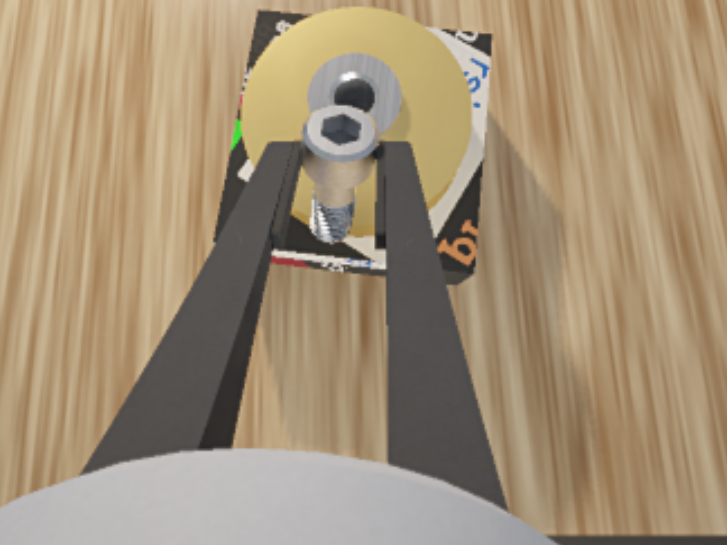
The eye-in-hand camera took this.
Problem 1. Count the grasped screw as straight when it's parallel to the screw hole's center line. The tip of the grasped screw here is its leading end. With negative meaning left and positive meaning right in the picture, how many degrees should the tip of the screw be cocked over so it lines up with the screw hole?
12°
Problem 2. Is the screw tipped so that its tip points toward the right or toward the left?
Its tip points toward the left.
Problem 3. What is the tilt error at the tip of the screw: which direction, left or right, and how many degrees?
Left, 12°
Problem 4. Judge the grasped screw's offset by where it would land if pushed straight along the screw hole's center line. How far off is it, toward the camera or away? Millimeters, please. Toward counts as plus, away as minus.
+41 mm
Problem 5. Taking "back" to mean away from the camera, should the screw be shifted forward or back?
back
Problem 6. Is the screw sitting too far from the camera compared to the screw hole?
No
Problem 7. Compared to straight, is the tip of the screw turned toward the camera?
Yes
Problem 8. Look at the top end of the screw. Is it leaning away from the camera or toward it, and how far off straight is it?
Away from the camera, 22 degrees
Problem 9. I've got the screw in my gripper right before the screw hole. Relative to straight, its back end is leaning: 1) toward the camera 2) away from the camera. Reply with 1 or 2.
2
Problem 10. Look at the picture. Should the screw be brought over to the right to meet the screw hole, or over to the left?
right
